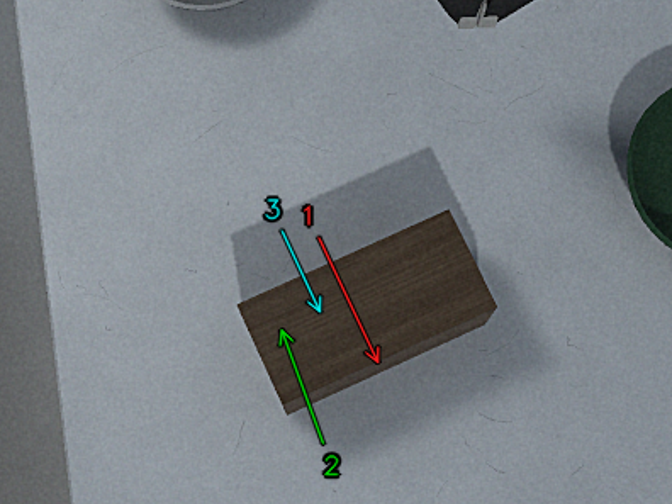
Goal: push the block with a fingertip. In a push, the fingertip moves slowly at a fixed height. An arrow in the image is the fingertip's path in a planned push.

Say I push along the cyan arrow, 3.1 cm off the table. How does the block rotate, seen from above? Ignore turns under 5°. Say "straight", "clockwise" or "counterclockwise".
counterclockwise
